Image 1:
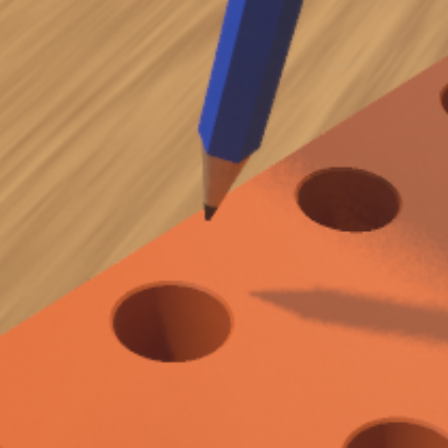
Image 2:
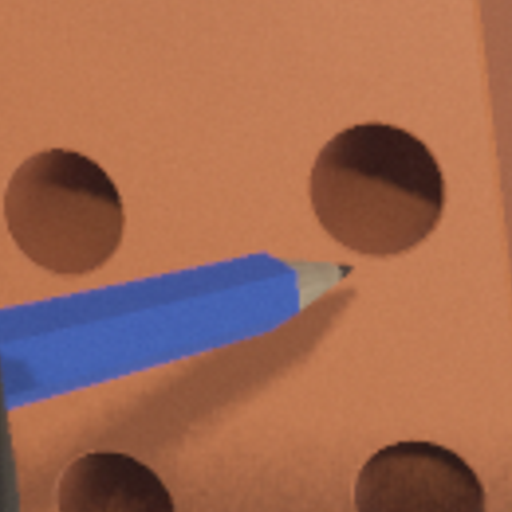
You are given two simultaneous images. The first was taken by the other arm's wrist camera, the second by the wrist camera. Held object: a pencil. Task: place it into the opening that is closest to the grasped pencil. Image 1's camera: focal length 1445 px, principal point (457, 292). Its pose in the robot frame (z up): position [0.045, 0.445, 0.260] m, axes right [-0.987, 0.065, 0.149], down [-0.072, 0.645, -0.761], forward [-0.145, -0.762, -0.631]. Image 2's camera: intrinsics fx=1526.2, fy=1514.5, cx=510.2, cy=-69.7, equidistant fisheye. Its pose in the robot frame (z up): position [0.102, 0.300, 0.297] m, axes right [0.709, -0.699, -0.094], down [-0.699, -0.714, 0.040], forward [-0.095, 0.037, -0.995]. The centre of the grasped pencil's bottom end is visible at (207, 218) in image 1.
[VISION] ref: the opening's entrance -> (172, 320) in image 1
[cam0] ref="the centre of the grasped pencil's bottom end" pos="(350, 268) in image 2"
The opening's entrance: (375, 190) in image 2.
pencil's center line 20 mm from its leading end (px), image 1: (233, 122)
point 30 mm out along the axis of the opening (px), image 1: (178, 135)
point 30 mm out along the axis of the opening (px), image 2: (318, 254)
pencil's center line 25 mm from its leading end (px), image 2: (222, 303)
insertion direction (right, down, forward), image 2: [0.09, -0.04, 0.99]
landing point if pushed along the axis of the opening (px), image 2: (375, 236)
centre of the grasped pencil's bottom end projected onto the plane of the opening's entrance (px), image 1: (203, 303)
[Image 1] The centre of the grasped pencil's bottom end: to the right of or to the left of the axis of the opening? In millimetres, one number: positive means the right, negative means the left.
4
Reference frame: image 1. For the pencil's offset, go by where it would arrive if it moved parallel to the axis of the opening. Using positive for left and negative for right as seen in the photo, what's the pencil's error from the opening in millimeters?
-4 mm
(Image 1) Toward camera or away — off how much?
4 mm away from the camera.
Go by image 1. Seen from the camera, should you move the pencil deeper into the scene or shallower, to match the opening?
Shallower
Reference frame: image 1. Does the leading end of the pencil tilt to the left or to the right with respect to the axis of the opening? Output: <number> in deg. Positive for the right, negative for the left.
-6.9
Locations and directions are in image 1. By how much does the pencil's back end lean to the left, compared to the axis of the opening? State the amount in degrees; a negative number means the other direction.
-6.9
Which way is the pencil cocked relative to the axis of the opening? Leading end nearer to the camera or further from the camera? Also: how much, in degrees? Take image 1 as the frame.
16.5° further
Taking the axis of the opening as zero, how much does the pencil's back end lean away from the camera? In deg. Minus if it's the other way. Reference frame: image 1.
-16.5
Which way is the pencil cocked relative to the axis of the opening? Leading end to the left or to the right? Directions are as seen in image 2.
right
